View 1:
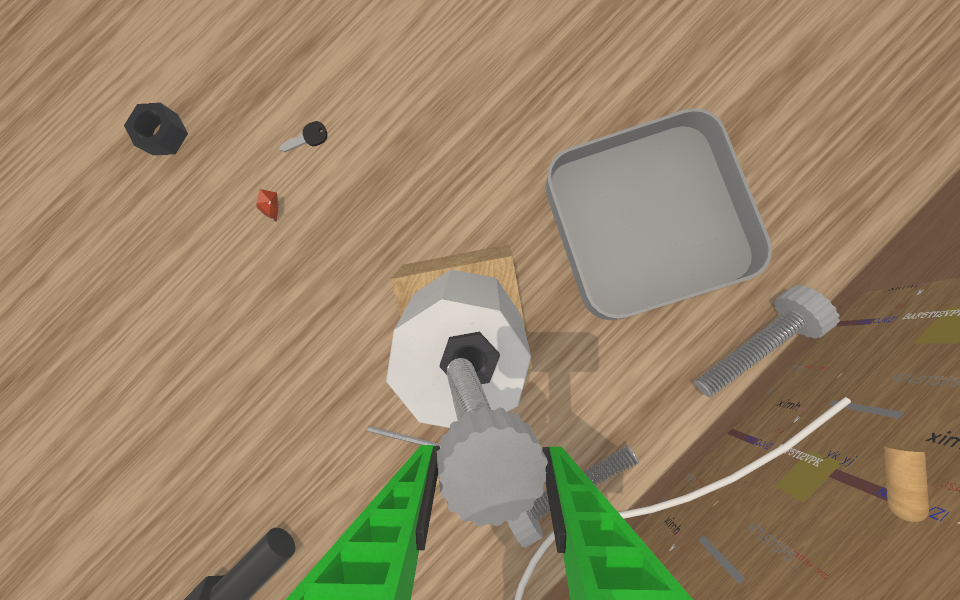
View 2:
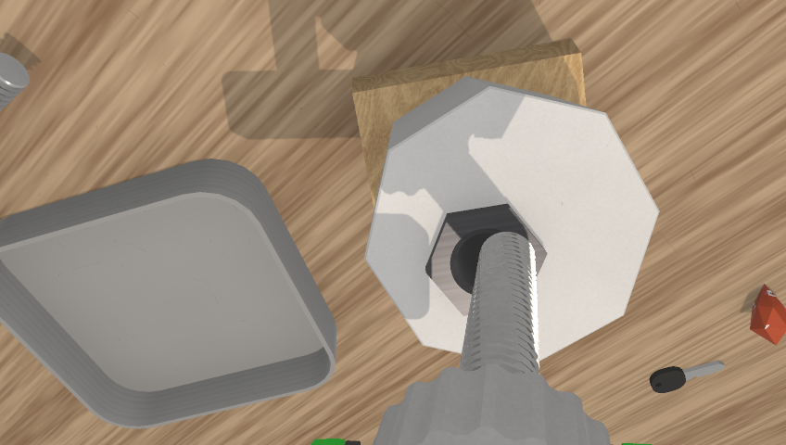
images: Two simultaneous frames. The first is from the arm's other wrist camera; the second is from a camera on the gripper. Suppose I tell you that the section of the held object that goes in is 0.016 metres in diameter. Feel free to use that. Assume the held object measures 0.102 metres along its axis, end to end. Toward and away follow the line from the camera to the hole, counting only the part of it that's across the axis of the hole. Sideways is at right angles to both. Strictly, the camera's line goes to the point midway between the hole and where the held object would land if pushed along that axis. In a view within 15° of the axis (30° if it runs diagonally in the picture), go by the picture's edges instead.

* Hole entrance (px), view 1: (469, 361)
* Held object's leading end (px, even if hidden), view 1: (460, 370)
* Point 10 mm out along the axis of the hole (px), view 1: (468, 369)
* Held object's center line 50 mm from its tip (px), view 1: (472, 409)
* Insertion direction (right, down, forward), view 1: [0.01, -0.30, 0.96]
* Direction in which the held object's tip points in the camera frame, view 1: [-0.16, -0.20, 0.97]
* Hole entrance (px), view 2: (486, 263)
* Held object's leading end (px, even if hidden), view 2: (507, 256)
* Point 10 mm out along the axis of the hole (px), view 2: (490, 274)
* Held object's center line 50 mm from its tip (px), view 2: (500, 347)
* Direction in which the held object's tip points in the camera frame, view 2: [0.19, -0.34, 0.92]
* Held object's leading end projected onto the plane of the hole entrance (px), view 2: (504, 251)
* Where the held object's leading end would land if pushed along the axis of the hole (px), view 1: (460, 367)

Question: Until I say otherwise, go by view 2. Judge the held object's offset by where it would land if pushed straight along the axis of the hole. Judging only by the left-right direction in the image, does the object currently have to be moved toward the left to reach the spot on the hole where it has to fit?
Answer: Yes

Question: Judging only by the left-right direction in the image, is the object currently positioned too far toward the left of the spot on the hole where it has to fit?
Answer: No

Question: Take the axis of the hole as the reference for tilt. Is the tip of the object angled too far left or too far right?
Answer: Too far right

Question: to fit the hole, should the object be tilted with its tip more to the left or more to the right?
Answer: left

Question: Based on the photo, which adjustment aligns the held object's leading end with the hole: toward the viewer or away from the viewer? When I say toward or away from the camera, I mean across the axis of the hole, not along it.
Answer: Away

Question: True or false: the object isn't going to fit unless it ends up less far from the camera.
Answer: False

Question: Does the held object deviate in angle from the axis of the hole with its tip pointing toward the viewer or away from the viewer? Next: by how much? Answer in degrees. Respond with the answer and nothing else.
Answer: 0°

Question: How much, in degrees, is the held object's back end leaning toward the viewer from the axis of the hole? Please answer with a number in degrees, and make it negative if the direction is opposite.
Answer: 0

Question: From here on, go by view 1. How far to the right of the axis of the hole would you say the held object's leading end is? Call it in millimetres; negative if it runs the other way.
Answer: -4.8

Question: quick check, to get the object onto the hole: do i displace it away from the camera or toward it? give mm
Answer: toward the camera, 4.1 mm

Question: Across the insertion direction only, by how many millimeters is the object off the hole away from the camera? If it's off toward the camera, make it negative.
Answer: +4.1 mm
